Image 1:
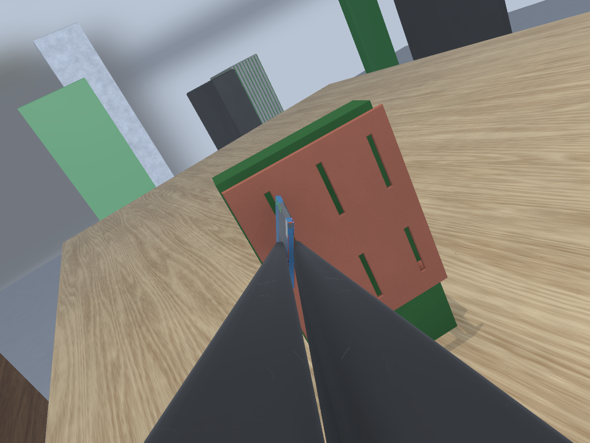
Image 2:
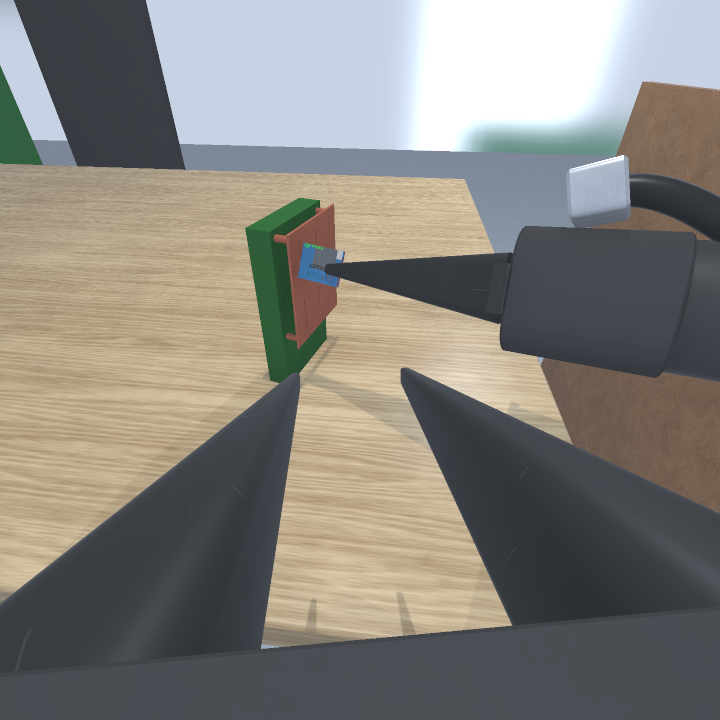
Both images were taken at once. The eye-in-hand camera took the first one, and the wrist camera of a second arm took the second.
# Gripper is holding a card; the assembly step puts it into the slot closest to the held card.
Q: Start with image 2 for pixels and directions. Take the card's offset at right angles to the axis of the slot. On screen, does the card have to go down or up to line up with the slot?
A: Up
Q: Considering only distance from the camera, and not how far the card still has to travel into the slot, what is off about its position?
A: It is too close to the camera
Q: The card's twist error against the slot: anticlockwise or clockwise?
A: The twist error is clockwise.
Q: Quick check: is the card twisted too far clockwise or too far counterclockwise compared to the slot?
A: clockwise
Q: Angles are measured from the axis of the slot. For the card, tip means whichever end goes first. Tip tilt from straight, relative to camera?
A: 6° away from the camera.
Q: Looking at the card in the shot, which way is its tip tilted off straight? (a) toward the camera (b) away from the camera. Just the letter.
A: b
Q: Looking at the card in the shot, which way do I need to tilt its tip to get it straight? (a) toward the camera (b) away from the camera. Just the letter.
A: a
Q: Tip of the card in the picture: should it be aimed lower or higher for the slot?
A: lower
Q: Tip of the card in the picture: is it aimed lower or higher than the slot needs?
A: higher
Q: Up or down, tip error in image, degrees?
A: Up 3°
